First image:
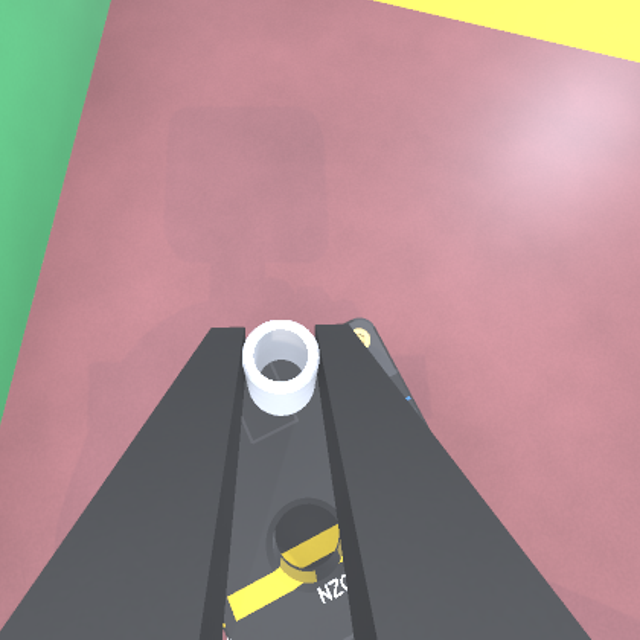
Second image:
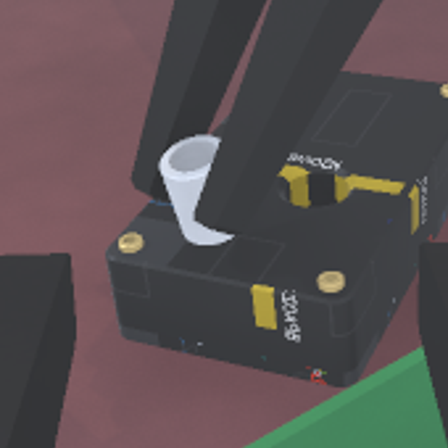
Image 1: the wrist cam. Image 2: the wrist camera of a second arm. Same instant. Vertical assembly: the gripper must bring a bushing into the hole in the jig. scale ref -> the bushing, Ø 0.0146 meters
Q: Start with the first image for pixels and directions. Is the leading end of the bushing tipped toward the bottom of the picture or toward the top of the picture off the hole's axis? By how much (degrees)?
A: 10 deg down
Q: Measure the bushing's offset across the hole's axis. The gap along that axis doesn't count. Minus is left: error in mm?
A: -6 mm
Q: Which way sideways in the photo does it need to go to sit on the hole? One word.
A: right
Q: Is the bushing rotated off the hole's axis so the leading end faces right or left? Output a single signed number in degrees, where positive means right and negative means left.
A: -1
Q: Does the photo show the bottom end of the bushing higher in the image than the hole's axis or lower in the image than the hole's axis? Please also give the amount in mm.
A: 34 mm higher
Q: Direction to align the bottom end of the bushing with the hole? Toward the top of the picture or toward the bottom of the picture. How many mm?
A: 34 mm down
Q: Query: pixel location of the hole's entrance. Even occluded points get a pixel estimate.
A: (308, 543)
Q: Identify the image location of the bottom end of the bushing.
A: (281, 382)
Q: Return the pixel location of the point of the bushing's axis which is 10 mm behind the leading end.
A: (281, 368)
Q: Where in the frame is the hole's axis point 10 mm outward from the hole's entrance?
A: (309, 554)
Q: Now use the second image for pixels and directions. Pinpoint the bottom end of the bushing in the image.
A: (215, 222)
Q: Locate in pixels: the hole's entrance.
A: (316, 185)
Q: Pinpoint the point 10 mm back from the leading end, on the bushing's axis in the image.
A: (203, 186)
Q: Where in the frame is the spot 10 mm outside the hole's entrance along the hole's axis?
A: (313, 148)
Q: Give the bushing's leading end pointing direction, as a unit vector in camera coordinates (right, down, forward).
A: [0.22, 0.79, 0.58]
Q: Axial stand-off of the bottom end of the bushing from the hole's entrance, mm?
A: 9 mm
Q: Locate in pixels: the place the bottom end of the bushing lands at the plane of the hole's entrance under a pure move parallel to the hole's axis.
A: (220, 257)
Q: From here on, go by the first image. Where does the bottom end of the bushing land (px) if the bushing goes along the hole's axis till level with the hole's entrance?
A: (282, 386)
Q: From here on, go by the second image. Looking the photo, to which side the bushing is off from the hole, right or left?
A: Left
